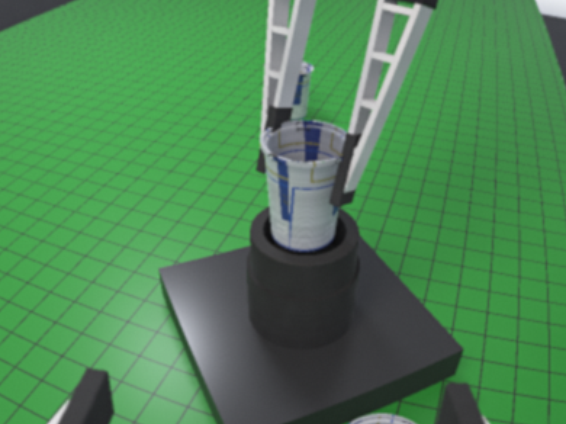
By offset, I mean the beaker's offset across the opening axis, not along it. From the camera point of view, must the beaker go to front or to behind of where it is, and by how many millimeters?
To behind, 2.3 mm
